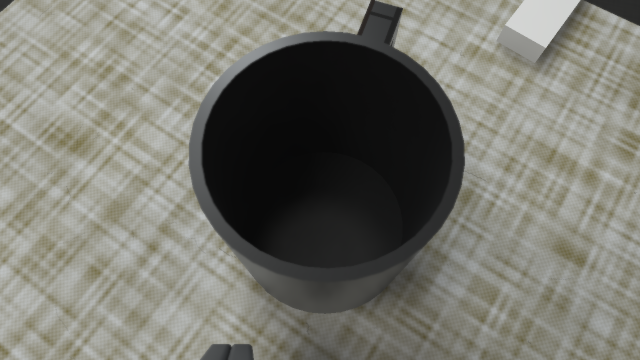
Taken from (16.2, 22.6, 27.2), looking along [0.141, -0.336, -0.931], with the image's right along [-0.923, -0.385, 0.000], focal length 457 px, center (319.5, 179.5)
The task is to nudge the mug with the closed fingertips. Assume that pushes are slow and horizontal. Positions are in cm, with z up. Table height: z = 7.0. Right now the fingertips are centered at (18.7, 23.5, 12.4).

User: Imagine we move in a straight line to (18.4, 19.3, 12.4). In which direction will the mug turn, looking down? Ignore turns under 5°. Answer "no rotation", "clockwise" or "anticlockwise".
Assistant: no rotation
